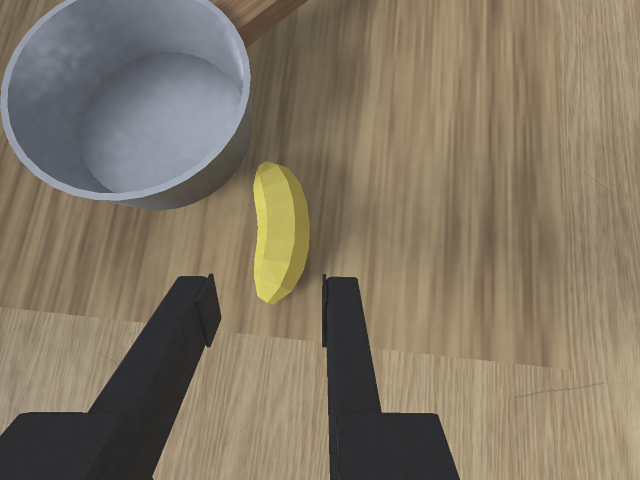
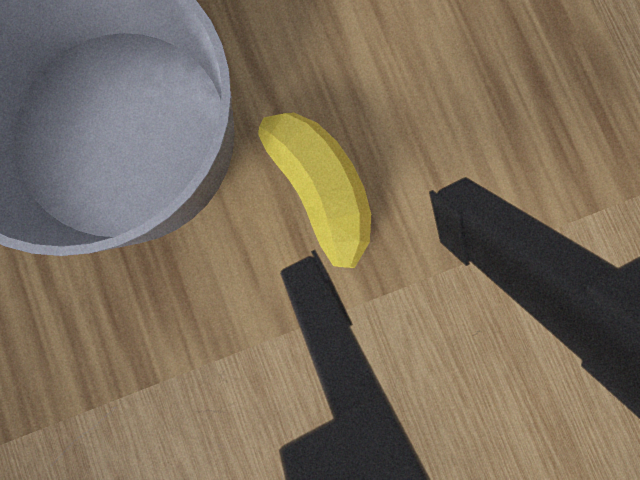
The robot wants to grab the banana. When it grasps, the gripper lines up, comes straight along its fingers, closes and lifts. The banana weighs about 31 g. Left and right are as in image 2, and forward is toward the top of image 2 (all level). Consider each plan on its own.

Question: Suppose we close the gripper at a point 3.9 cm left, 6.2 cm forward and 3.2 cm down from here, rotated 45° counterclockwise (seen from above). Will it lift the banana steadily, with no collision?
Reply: No.

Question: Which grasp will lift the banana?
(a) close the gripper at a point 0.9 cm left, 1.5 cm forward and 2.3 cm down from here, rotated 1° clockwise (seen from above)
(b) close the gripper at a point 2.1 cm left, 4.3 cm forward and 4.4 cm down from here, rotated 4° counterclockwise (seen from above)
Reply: (b)

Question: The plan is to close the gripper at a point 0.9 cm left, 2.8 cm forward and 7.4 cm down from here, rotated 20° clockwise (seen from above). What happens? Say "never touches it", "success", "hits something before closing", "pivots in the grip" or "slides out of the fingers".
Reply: hits something before closing

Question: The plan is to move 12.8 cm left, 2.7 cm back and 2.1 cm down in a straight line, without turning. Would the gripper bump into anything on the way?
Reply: No.

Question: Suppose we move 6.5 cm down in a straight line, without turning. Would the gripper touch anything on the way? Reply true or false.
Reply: true

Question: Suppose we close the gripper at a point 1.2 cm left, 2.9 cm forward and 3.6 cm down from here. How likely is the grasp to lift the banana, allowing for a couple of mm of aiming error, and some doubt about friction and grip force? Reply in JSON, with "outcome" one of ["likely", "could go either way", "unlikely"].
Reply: {"outcome": "could go either way"}

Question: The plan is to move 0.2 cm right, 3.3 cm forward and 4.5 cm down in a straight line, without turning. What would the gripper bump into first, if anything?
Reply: The banana

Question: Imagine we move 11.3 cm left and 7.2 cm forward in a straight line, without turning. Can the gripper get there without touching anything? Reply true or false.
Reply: true
